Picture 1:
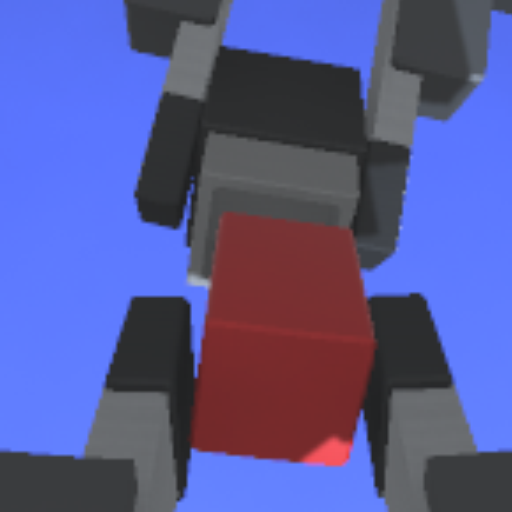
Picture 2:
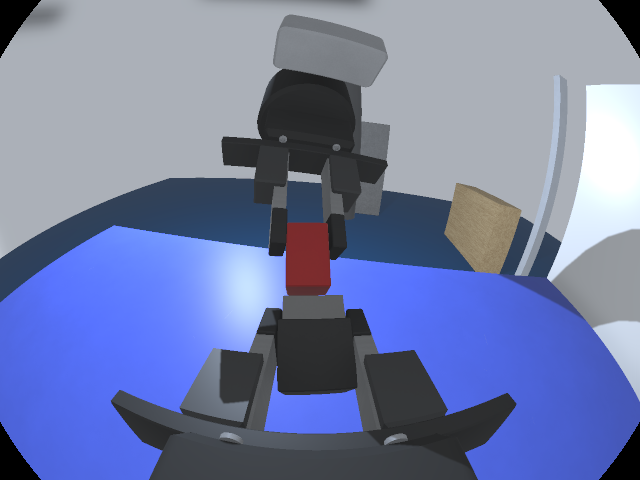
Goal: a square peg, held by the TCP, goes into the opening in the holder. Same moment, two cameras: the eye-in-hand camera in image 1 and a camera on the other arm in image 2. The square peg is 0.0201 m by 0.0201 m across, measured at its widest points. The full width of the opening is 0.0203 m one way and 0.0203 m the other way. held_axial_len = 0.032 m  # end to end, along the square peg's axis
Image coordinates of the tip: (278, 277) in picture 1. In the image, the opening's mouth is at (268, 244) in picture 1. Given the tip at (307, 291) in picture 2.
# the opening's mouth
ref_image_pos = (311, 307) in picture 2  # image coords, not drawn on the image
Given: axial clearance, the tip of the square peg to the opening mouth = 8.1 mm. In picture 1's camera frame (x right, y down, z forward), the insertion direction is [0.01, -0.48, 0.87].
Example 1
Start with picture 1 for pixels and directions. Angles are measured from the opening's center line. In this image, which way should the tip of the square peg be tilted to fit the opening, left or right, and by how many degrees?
Right, 2 degrees
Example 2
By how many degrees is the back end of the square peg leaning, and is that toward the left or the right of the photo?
2°, toward the right.
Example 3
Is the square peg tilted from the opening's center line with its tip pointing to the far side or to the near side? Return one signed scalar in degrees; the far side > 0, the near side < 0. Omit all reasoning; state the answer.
16
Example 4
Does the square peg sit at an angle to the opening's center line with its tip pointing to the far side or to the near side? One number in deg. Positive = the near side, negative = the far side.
-16
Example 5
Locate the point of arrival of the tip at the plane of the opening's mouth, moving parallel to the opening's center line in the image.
(279, 242)
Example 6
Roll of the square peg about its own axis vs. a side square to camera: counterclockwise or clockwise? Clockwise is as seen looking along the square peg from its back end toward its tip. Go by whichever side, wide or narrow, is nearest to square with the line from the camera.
Clockwise
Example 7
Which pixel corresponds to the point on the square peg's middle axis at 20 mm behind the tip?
(278, 348)
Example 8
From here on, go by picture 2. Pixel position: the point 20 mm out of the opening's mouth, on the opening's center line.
(310, 271)
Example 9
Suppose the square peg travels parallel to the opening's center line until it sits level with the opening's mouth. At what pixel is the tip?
(308, 306)
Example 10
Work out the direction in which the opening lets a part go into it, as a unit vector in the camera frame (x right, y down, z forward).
[0.06, 0.75, -0.66]
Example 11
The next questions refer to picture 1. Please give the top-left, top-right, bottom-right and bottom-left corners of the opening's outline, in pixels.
(213, 185), (342, 205), (317, 296), (199, 278)
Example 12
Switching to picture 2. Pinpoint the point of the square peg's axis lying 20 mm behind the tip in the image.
(306, 252)
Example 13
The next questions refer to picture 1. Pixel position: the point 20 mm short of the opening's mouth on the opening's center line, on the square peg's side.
(261, 336)
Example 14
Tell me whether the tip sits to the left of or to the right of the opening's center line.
Right
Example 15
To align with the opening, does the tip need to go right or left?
Left
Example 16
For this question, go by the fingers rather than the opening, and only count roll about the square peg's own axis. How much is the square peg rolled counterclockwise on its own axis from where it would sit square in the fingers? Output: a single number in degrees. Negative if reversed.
-9
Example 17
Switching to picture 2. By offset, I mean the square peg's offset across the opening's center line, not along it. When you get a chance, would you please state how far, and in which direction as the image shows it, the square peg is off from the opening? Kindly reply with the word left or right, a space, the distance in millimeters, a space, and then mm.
left 2 mm
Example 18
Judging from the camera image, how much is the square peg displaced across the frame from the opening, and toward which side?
2 mm toward the left
